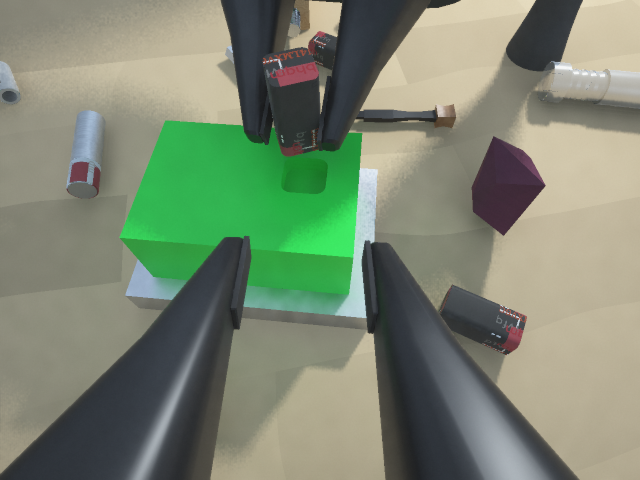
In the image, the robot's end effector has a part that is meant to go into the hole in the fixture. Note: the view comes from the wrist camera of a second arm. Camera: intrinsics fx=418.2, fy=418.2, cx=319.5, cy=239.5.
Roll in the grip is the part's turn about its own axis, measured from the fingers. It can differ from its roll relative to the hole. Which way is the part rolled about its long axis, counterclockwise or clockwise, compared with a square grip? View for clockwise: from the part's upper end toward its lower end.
counterclockwise
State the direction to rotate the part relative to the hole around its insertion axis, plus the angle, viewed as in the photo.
clockwise, 21°
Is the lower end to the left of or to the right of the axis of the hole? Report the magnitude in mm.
1.2 mm left
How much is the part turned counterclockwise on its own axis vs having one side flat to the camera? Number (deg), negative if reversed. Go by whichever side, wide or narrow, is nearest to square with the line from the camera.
9
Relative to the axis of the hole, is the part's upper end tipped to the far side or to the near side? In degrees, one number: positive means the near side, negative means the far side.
1
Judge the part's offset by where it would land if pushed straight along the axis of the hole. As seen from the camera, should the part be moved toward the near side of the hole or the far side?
near
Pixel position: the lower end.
(298, 138)
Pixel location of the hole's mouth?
(304, 175)
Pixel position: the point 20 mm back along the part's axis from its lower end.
(293, 94)
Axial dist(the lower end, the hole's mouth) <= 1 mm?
no
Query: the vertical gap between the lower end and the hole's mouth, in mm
14.7
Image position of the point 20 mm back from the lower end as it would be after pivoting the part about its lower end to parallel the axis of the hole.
(294, 93)
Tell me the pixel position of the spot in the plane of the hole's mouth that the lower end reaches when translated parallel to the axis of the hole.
(300, 164)
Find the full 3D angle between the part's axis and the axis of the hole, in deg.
2
